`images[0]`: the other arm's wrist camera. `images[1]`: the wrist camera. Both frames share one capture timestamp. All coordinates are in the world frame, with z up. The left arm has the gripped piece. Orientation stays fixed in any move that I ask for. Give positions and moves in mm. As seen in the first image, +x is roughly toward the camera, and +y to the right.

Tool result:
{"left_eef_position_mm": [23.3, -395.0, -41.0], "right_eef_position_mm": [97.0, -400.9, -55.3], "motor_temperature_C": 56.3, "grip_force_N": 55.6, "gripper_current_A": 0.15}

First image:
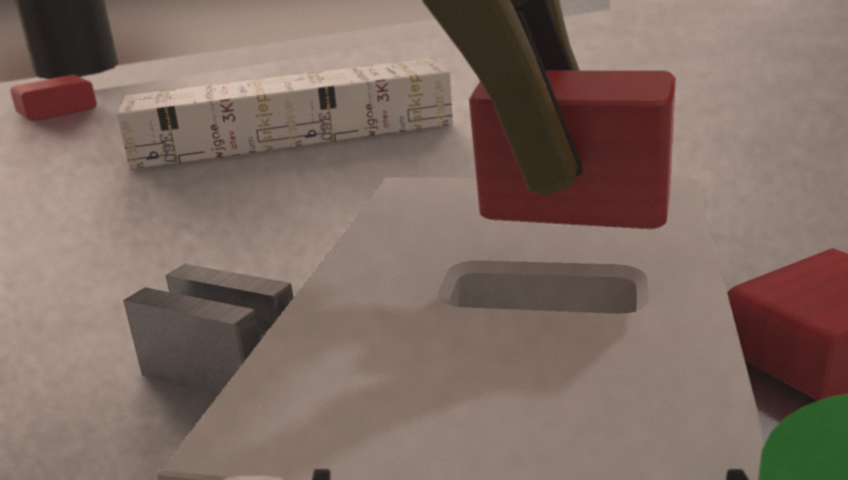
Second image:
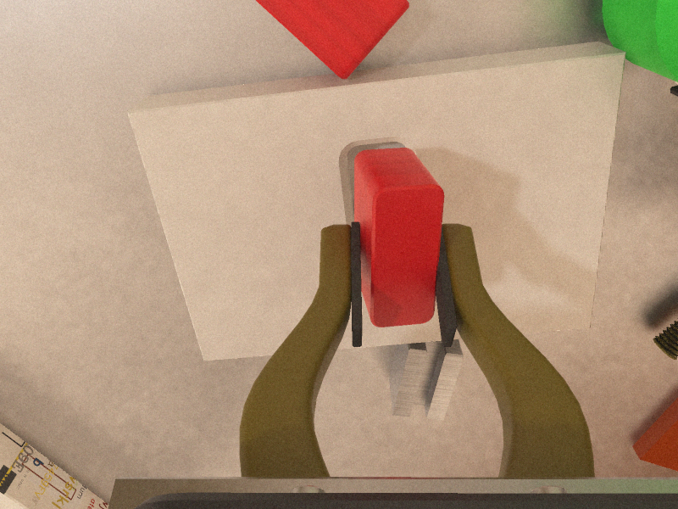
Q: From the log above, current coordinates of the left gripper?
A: [23.3, -395.0, -41.0]
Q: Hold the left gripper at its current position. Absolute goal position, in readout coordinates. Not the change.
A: [23.3, -395.0, -41.0]
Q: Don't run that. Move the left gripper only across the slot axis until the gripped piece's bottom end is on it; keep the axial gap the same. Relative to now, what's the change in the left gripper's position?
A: [-0.3, -6.1, 0.0]
